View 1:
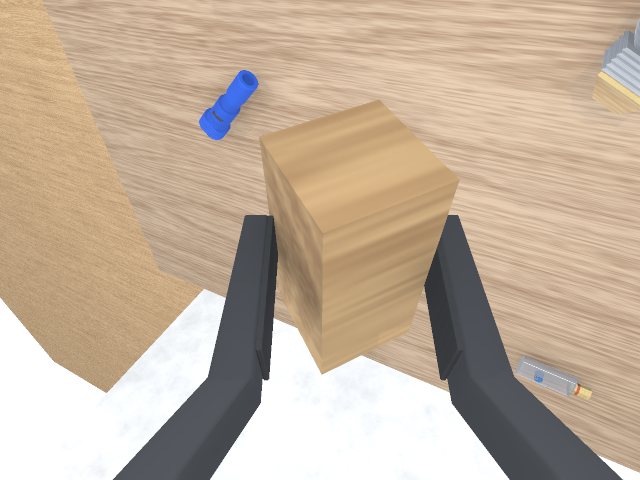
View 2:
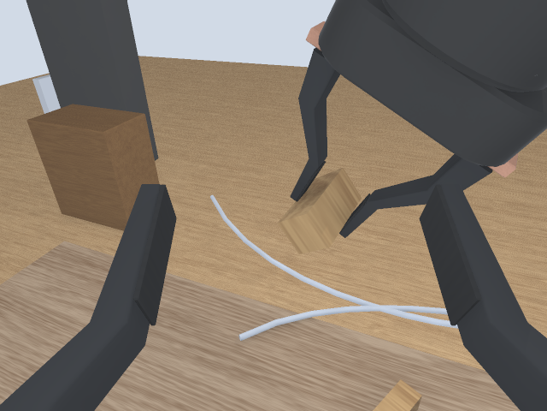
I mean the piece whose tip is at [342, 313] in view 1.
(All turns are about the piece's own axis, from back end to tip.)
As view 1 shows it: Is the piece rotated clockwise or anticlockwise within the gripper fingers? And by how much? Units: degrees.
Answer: 27 deg anticlockwise
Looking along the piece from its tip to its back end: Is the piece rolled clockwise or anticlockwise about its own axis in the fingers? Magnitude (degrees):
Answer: 27 deg clockwise
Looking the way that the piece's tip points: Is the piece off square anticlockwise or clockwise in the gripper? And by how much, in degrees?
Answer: 27 deg anticlockwise
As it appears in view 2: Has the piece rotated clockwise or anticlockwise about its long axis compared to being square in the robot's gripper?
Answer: Clockwise
